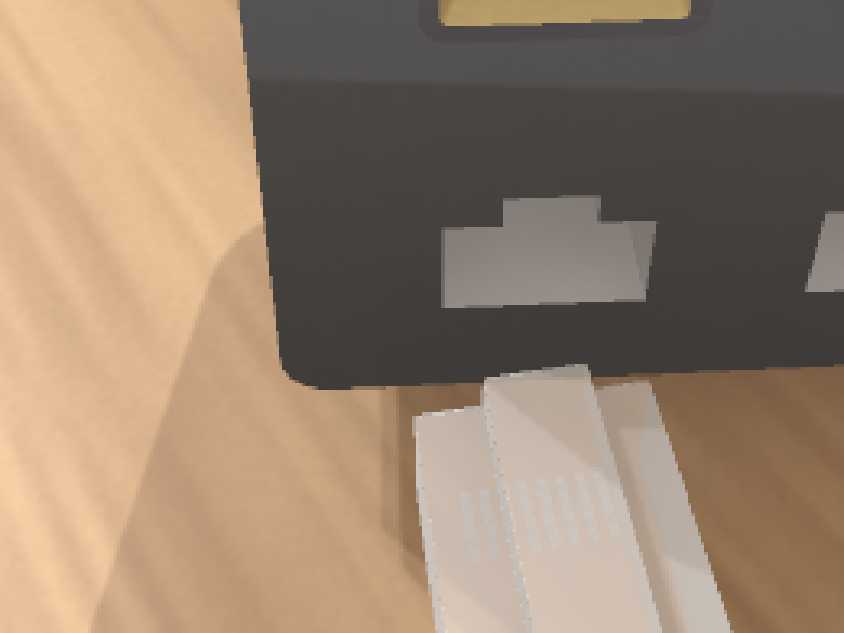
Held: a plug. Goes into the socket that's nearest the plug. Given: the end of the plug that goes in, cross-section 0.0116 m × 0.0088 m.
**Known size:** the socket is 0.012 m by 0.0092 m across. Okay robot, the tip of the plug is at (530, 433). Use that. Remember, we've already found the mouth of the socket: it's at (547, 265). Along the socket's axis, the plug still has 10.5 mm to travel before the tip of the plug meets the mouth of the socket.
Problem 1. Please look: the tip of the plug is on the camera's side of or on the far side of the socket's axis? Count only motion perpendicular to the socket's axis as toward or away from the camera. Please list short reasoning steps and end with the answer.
Leading end at (530, 433), socket at (547, 265)
Gap along the axis ≈ 10.5 mm
Pushed straight in, it lands at (509, 260)
Its miss has a component of 9.9 px towards the camera
Scale that way ≈ 11.38 px/mm
Offset = 9.9 / 11.38 = 0.9 mm
Final answer: camera's side
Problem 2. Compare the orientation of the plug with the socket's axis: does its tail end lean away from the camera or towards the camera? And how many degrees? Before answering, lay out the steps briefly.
If it were straight, the plug would be seen about 59° from end-on
It's seen about 60° from end-on
Its tail end leans 60 - 59 = 1° away from the camera, so its leading end points towards the camera
Final answer: away, 1°
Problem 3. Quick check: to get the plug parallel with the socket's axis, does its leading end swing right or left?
right
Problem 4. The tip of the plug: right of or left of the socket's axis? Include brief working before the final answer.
Leading end at (530, 433), socket at (547, 265)
Gap along the axis ≈ 10.5 mm
Pushed straight in, it lands at (509, 260)
Its miss has a component of 36.6 px left
Scale that way ≈ 17.5 px/mm
Offset = 36.6 / 17.5 = 2.1 mm
Final answer: left
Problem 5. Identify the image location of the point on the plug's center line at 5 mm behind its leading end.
(553, 534)
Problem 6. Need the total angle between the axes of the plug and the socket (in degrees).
6°
